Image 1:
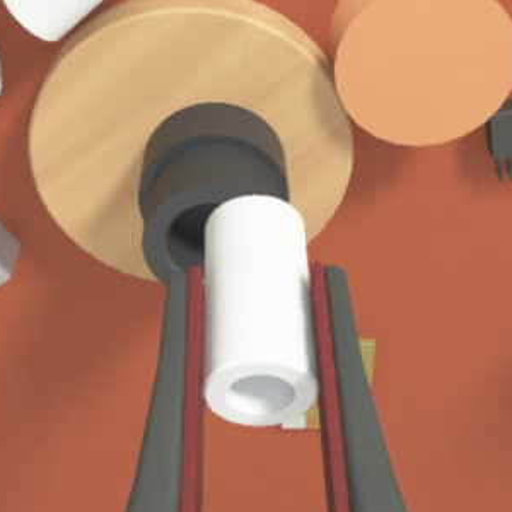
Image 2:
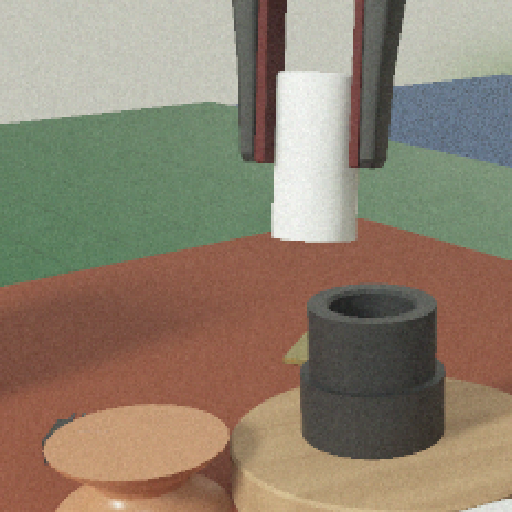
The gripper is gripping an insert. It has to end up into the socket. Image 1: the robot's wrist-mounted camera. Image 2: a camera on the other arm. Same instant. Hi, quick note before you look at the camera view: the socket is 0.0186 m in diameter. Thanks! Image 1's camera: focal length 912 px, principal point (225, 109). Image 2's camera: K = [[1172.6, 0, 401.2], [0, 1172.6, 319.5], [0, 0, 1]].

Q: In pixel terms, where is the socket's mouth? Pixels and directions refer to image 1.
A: (213, 245)
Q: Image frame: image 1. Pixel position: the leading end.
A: (254, 230)
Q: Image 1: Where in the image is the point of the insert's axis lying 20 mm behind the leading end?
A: (258, 327)
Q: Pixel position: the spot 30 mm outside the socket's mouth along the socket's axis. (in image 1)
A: (211, 354)
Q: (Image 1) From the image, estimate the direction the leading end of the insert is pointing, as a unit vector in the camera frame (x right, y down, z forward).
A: [0.00, -0.63, 0.78]
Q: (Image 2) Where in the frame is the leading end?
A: (314, 237)
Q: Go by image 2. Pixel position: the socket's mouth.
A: (372, 302)
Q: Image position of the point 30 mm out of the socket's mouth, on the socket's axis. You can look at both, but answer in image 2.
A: (371, 165)
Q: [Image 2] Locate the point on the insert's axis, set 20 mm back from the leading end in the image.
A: (317, 136)
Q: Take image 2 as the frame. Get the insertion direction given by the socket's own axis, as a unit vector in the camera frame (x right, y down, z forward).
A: [0.00, 0.95, 0.33]
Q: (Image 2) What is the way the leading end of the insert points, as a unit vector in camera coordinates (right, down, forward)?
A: [-0.05, 0.99, 0.15]
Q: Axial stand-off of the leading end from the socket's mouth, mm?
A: 18.5 mm
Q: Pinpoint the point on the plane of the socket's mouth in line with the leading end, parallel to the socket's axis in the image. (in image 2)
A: (316, 325)
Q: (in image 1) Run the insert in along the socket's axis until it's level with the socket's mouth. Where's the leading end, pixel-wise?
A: (251, 172)
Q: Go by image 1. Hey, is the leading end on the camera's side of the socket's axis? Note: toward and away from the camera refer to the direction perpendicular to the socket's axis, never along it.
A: Yes
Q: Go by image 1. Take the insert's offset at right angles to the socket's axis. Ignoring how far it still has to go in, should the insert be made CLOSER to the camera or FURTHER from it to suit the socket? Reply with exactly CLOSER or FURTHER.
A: FURTHER
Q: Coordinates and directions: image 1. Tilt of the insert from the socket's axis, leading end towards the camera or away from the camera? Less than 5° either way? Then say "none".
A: Towards
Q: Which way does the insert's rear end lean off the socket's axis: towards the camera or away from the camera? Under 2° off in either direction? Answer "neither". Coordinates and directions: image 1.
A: Away
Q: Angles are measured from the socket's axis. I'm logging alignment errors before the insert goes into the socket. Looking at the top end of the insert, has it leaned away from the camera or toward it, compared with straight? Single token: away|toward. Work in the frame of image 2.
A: away
